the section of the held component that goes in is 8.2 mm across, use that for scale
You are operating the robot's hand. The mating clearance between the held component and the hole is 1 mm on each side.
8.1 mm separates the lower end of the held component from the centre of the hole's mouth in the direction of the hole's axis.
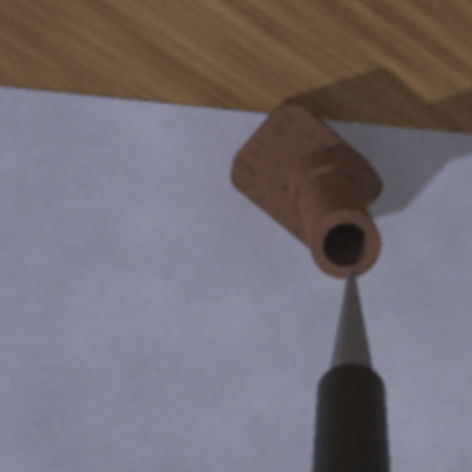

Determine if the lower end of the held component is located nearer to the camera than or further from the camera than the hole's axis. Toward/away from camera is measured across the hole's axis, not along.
further

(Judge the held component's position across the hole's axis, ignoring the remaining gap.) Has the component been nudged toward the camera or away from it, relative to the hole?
Away from it

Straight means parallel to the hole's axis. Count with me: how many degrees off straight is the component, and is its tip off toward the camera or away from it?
7 degrees, toward the camera.

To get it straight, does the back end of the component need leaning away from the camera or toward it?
Toward the camera

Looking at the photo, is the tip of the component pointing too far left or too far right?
It's pointing too far right.

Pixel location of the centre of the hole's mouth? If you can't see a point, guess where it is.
(345, 245)

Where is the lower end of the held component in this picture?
(351, 271)

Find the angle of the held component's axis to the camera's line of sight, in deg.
28

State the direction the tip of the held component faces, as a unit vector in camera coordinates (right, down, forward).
[0.00, -0.49, 0.87]

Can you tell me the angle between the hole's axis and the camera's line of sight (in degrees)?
18

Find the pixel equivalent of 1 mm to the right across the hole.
4.6

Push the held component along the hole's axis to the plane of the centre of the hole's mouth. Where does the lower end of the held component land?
(347, 260)

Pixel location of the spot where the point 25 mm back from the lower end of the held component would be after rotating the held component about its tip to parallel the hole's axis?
(367, 316)

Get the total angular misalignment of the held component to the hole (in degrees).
12
